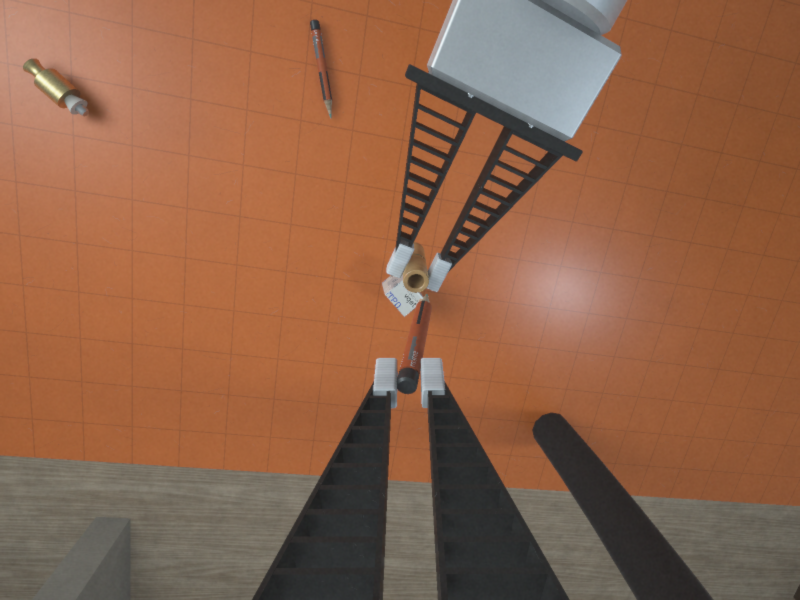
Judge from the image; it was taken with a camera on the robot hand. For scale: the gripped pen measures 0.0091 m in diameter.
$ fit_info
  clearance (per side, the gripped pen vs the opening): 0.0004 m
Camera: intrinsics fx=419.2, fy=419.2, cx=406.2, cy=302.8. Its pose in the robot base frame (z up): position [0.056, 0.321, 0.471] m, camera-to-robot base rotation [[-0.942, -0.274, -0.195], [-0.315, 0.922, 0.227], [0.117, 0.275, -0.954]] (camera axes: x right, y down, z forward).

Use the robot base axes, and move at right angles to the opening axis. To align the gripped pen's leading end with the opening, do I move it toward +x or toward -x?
+x
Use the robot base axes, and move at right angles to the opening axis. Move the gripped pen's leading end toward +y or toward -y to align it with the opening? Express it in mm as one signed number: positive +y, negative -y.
-3.9
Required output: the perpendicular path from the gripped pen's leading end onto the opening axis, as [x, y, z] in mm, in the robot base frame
[8.2, -3.9, 1.1]
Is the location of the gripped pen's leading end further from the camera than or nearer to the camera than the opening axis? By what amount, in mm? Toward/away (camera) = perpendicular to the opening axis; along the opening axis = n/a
further, 7.3 mm
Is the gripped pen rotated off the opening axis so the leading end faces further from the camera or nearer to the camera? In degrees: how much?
further, 4°
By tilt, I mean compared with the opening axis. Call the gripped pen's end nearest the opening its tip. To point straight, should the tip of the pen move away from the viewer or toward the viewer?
toward
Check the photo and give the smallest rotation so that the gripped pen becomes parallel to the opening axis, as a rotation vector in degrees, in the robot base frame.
[1, -10, 3]
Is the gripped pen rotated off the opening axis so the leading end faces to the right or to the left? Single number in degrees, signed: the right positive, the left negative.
9
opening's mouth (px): (416, 281)
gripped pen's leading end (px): (426, 294)
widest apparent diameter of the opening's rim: 16 px
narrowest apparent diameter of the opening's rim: 14 px
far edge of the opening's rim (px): (417, 288)
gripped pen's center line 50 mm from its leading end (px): (416, 339)
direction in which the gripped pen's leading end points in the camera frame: [0.14, -0.47, 0.87]
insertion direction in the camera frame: [-0.03, -0.51, 0.86]
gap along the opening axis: 4.0 mm
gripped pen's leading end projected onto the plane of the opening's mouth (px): (426, 291)
